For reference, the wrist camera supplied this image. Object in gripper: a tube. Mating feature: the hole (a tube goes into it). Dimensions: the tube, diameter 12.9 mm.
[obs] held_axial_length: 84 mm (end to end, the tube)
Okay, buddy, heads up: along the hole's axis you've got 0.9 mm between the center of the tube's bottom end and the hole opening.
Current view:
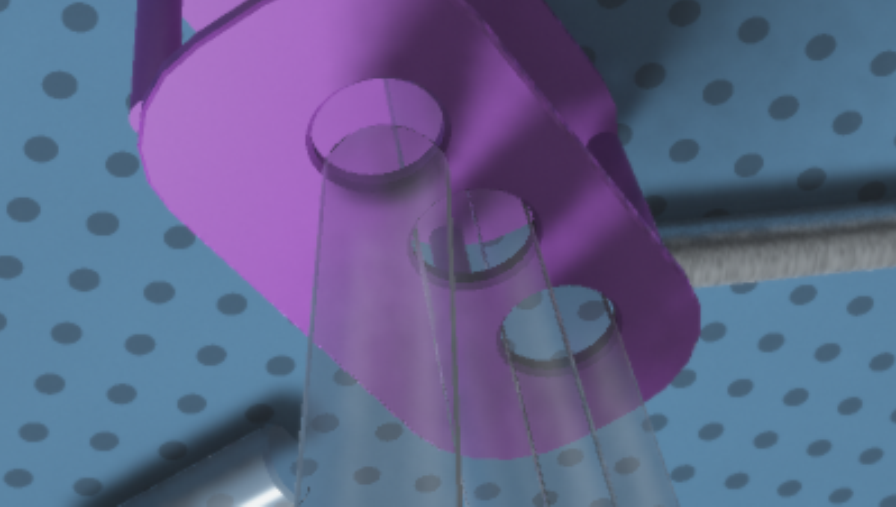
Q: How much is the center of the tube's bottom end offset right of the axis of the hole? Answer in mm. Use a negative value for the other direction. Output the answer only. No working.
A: +0.2

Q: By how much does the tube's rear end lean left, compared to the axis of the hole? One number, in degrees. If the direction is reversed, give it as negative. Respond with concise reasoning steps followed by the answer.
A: Leading end at (386, 169)
30 mm back along its center line: (380, 404)
If it were straight, that would be at (428, 403)
The difference has a component of 47.3 px left
At about 12.11 px/mm, that's 47.3 / 12.11 = 3.9 mm
Its rear end leans asin(3.9 / 30) = 7° that way, so its leading end points right
Answer: +7

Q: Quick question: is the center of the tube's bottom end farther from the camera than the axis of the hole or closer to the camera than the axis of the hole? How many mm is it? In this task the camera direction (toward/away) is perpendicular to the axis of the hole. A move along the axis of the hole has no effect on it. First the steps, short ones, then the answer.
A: Leading end at (386, 169), hole at (378, 136)
Gap along the axis ≈ 0.9 mm
Pushed straight in, it lands at (385, 163)
Its miss has a component of 28.2 px farther from the camera
Scale that way ≈ 7.63 px/mm
Offset = 28.2 / 7.63 = 3.7 mm
Answer: farther, 3.7 mm

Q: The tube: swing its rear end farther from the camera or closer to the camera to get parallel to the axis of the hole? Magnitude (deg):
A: farther, 1 deg

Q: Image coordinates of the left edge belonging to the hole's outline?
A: (312, 148)

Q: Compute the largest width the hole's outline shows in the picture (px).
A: 134 px

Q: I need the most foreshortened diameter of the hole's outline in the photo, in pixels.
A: 104 px
